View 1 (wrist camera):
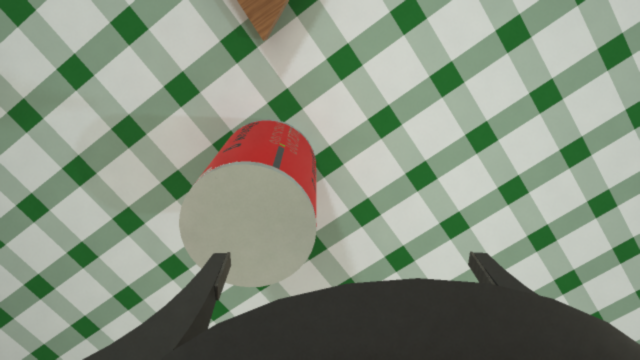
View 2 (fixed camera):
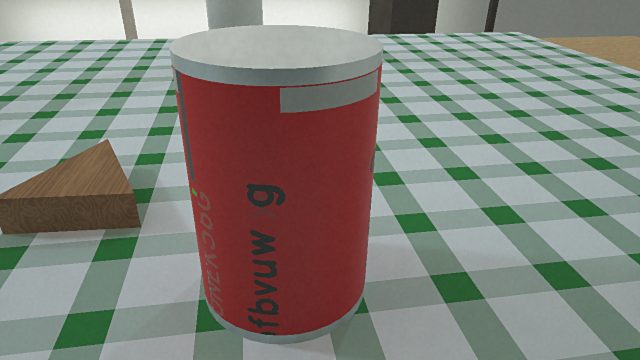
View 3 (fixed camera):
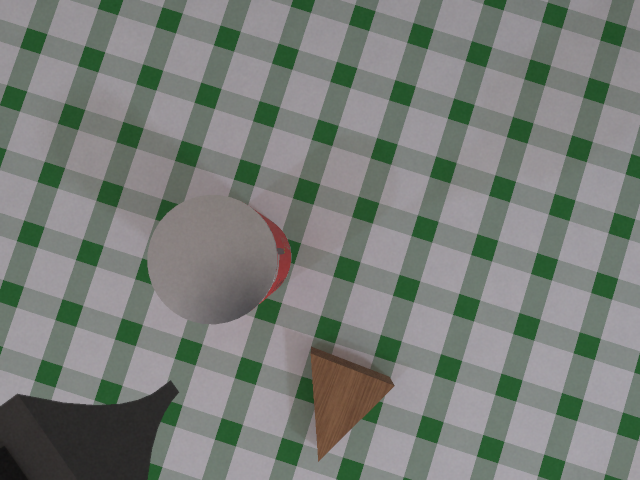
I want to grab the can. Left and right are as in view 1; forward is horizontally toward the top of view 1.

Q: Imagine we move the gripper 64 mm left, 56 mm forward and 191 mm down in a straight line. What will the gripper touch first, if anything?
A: Nothing
